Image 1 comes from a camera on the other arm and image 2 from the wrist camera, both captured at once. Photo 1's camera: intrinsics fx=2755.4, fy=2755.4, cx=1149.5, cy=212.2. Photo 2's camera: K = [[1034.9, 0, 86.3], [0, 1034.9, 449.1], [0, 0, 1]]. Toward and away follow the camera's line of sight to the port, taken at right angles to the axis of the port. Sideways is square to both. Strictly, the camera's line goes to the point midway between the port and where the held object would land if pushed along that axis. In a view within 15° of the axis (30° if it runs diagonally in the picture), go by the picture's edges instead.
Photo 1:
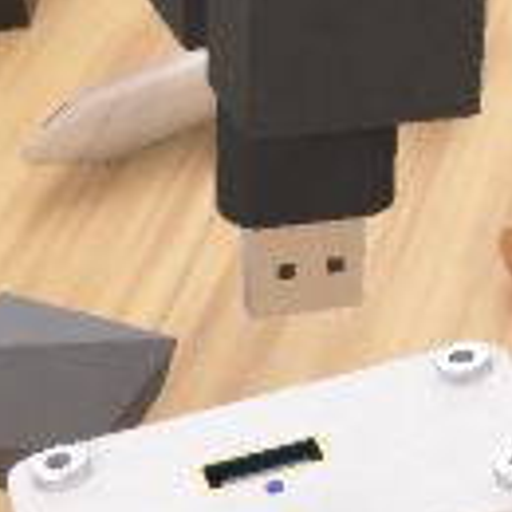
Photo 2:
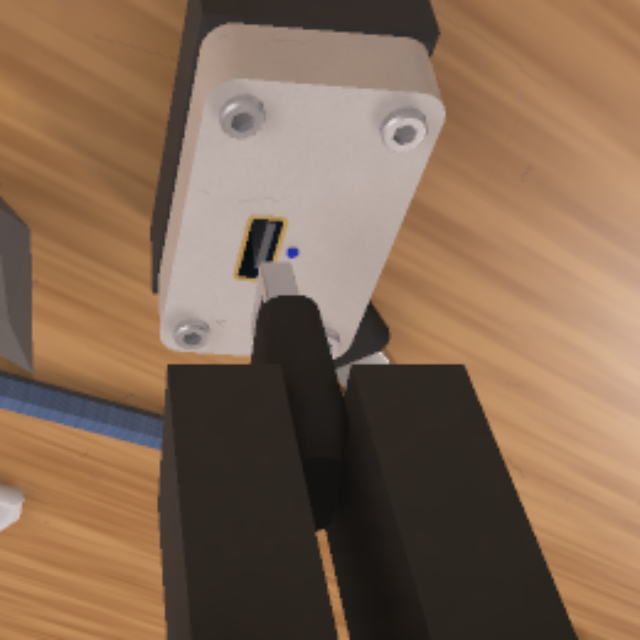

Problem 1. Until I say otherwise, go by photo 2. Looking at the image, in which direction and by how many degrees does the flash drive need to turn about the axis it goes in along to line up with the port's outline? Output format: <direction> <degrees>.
clockwise 4.5

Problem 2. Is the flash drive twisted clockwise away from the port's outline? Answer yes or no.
No

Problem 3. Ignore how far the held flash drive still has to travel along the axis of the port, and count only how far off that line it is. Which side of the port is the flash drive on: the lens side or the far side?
the lens side

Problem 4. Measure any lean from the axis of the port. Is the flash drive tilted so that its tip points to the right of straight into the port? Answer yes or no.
no

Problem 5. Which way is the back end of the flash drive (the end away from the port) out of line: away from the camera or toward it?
Toward it

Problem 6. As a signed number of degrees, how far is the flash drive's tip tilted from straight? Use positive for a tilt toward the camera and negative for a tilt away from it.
-9.2°

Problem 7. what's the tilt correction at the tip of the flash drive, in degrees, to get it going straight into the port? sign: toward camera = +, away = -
+9.2°

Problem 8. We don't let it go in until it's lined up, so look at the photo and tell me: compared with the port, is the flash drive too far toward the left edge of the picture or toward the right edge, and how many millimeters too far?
Toward the right edge, 0.7 mm

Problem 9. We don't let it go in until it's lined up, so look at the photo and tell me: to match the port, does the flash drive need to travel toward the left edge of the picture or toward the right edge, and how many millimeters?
Toward the left edge, 0.7 mm
